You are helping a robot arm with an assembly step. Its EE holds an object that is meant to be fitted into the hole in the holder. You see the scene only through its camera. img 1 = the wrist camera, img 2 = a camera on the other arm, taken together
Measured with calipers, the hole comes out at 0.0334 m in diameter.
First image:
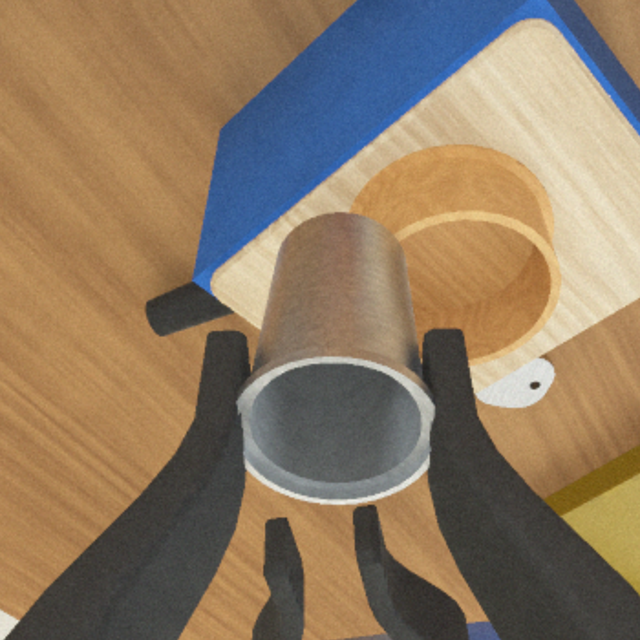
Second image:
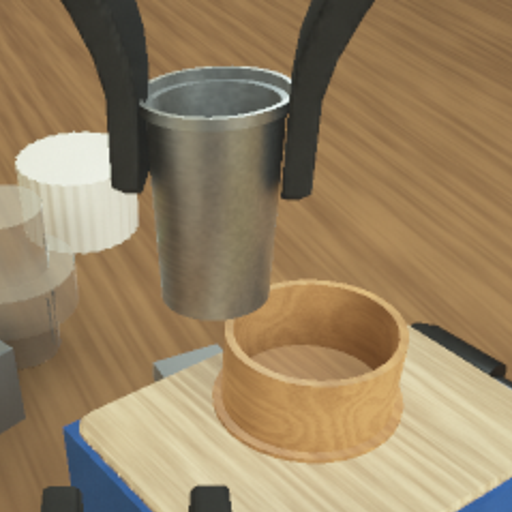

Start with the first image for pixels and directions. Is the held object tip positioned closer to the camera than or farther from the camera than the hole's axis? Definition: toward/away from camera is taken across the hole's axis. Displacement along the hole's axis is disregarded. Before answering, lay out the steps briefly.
The first image: leading end at (341, 269), hole at (458, 296)
The second image: leading end at (215, 292), hole at (315, 329)
Let g be the gap along the axis, d the offset away from the first image's camera, and s the offset to the right in the first image
s ≈ -20.0 mm
In the first image it looks -8.2 mm out along the axis: 0.65 g + 0.75 d + 0.08 s = -8.2
In the second image it looks 5.6 mm out along the axis: 0.82 g - 0.56 d + 0.1 s = 5.6
Solving: g = 2.0 mm, d = -10.6 mm
Answer: Closer
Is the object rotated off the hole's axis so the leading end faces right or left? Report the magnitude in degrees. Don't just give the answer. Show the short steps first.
Leading end at (341, 269)
30 mm back along its center line: (336, 387)
If it were straight, that would be at (343, 396)
The difference has a component of 5.0 px left
At about 6.83 px/mm, that's 5.0 / 6.83 = 0.7 mm
Its rear end leans asin(0.7 / 30) = 1° that way, so its leading end points right
Answer: Right, 1°
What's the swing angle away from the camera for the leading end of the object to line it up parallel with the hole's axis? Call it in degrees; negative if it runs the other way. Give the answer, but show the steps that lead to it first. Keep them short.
If it were straight, the object would be seen about 38° from end-on
It's seen about 35° from end-on
Its rear end leans 38 - 35 = 3° closer to the camera, so its leading end points farther from the camera
Answer: -3
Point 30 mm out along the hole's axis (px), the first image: (479, 420)
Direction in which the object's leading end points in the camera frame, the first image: [0.02, -0.65, 0.76]
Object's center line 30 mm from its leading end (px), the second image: (215, 147)
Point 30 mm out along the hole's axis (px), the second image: (335, 187)
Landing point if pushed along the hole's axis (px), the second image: (215, 301)
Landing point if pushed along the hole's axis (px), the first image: (340, 261)
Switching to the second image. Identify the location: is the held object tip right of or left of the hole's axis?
Left
